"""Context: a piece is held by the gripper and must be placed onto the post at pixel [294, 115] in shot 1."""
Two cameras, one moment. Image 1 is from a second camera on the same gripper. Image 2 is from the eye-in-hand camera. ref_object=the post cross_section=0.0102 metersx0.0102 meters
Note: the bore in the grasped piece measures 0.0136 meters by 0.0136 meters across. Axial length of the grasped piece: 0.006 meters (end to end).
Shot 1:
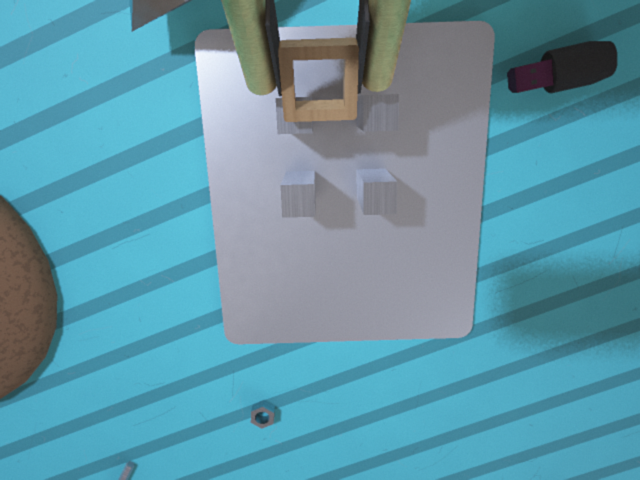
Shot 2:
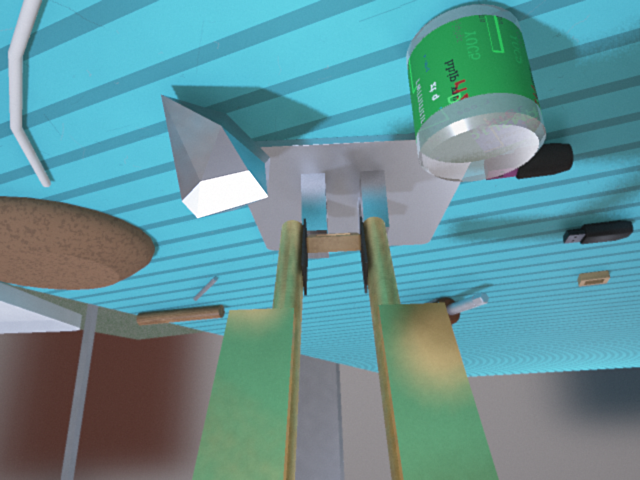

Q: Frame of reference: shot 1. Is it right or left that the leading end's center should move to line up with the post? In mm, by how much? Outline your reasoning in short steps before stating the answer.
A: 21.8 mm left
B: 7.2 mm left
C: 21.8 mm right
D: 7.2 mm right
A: Leading end at [318, 76], post at [294, 115]
Gap along the axis ≈ 4.3 mm
Pushed straight on, it lands at [318, 77]
Its miss has a component of 25.1 px right
Scale that way ≈ 3.48 px/mm
Offset = 25.1 / 3.48 = 7.2 mm
Final answer: B
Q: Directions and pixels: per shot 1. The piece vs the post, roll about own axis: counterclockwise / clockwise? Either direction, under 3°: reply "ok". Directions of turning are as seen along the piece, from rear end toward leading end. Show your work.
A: Across its leading end, its midline runs from [281, 78] to [355, 75]
Matched to the post, that would run from [281, 78] to [355, 75]
So it's rolled about 0°
Final answer: ok
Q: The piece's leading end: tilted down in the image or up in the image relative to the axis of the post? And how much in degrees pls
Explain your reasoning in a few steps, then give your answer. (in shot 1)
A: Leading end at [318, 76]
10 mm back along its center line: [319, 92]
If it were straight, that would be at [319, 75]
The difference has a component of 16.9 px down in the image
At about 4.12 px/mm, that's 16.9 / 4.12 = 4.1 mm
Its rear end leans asin(4.1 / 10) = 24° that way, so its leading end points up in the image
Final answer: Up, 24°
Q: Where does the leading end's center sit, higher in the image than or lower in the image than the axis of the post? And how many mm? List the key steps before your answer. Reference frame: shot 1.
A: Leading end at [318, 76], post at [294, 115]
Gap along the axis ≈ 4.3 mm
Pushed straight on, it lands at [318, 77]
Its miss has a component of 38.4 px up in the image
Scale that way ≈ 3.65 px/mm
Offset = 38.4 / 3.65 = 10.5 mm
Final answer: Higher, 10.5 mm
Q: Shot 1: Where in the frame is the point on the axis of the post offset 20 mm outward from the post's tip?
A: [290, 118]
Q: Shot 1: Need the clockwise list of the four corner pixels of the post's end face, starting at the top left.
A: [275, 97], [311, 96], [312, 133], [277, 134]
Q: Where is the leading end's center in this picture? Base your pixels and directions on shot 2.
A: [333, 234]
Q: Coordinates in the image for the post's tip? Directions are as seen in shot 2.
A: [315, 234]
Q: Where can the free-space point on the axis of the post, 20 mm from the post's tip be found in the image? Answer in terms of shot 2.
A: [316, 281]
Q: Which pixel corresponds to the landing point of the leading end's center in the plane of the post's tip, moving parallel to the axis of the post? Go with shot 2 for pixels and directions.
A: [332, 224]
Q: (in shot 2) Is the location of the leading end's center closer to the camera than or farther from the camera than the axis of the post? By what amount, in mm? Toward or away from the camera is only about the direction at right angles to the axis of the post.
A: Closer, 10.4 mm
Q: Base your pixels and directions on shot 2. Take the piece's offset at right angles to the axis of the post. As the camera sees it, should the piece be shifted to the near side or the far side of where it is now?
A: the far side
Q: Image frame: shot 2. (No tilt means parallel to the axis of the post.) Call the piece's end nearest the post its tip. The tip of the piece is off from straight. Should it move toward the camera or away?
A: away
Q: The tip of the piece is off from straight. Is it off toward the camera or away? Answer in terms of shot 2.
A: toward
